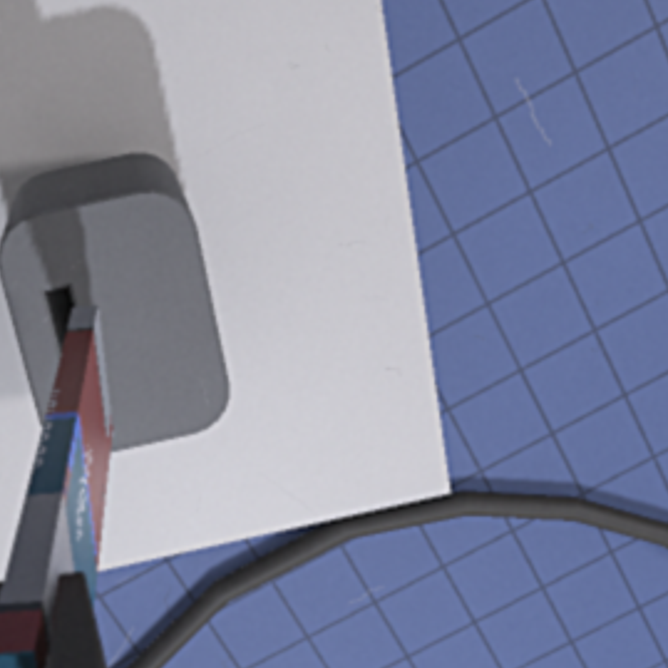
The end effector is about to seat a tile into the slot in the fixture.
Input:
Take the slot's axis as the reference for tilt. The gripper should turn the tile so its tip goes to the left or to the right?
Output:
So the tip goes to the left.

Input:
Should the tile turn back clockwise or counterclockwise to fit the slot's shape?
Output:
counterclockwise

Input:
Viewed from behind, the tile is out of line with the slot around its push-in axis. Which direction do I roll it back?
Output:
Counterclockwise

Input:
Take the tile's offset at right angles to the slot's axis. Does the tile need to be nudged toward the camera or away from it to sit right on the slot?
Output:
Away from it

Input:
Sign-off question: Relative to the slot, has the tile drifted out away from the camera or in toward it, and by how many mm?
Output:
In toward the camera, 1.2 mm

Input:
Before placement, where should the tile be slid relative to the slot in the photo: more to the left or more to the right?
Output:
It should be slid more to the left.

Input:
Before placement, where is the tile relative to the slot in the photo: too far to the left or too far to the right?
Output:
It's too far to the right.
